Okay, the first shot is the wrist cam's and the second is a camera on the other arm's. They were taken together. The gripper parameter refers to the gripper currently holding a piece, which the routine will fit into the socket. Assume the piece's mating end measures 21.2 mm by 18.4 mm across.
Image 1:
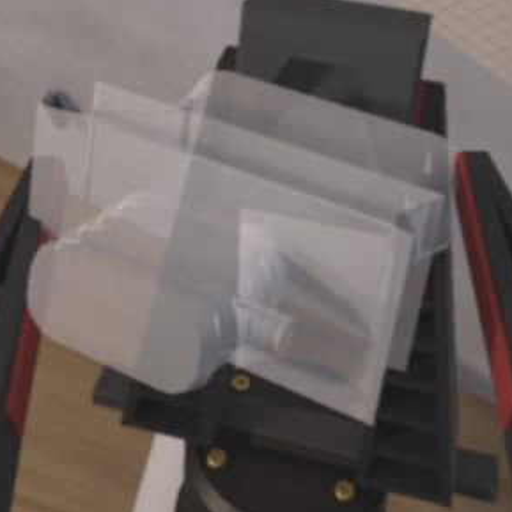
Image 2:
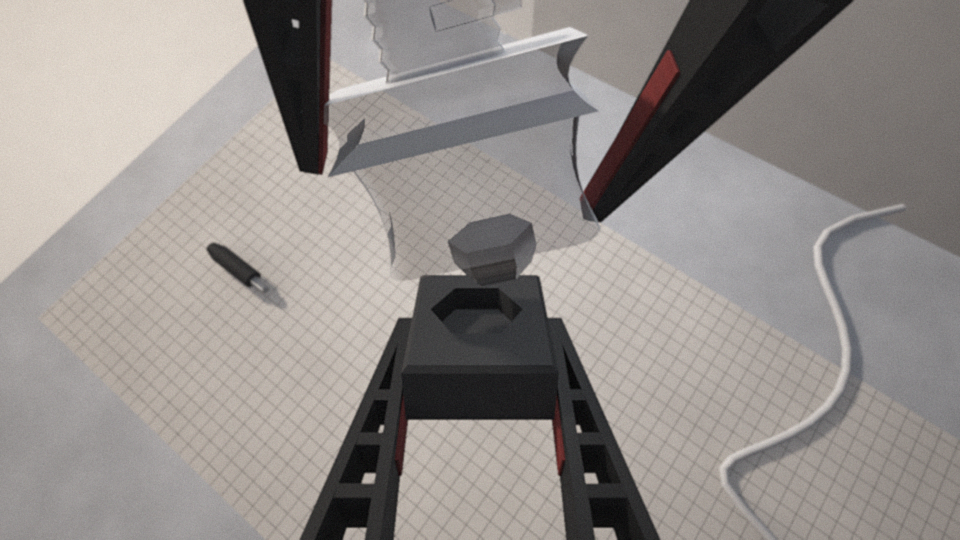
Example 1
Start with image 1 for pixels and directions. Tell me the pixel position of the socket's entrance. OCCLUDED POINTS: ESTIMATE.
(315, 113)
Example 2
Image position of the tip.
(333, 147)
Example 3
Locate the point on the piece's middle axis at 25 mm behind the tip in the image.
(274, 194)
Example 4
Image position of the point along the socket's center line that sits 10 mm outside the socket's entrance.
(306, 132)
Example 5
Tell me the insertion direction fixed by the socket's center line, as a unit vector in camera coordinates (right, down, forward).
[0.22, -0.30, 0.93]
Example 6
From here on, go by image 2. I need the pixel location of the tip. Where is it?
(498, 268)
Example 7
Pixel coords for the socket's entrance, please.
(476, 309)
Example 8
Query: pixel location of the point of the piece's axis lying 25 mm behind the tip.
(474, 175)
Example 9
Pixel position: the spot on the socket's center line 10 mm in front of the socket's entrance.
(476, 276)
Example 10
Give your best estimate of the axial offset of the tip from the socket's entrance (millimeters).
12.8
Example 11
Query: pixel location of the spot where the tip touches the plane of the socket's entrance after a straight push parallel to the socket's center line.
(497, 310)
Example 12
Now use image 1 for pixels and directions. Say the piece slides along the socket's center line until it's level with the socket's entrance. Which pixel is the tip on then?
(343, 122)
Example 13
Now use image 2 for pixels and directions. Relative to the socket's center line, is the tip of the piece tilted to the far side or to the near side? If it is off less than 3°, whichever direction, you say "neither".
neither
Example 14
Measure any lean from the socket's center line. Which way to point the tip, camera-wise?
Away from the camera.
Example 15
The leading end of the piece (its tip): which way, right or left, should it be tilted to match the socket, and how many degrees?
Left, 14°
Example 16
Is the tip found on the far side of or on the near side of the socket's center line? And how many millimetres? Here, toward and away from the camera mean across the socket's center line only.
0.5 mm to the near side
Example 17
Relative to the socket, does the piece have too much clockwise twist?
Yes.
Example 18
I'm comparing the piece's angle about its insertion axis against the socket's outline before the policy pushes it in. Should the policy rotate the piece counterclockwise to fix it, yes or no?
Yes.
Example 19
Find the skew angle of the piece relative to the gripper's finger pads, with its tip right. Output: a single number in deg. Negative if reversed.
27
